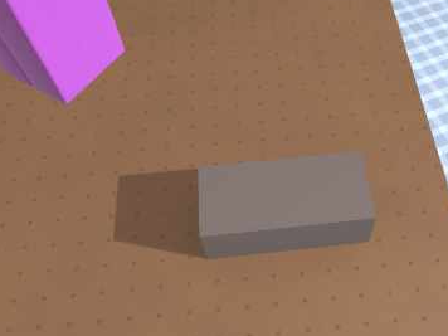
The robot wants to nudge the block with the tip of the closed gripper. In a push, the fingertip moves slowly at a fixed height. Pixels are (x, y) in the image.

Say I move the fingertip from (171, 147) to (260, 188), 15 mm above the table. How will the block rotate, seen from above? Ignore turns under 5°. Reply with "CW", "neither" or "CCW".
CCW
